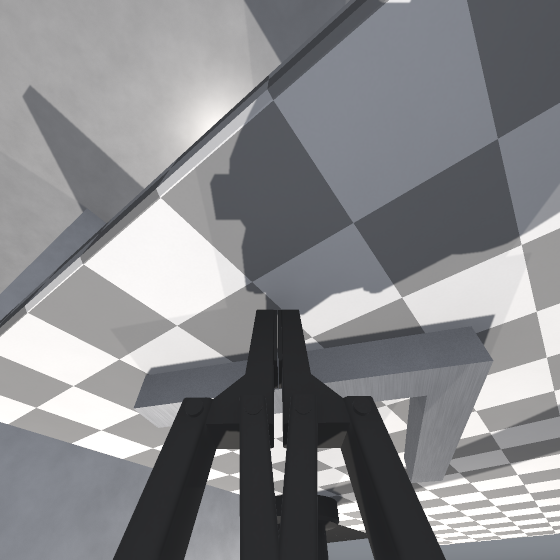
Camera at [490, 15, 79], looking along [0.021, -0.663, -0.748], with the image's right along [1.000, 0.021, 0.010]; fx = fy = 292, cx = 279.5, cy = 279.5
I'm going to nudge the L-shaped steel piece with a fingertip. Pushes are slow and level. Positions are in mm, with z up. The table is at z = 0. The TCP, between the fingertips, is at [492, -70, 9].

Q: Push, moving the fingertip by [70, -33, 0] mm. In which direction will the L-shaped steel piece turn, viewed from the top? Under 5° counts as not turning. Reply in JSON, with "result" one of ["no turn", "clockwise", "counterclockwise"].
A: {"result": "clockwise"}
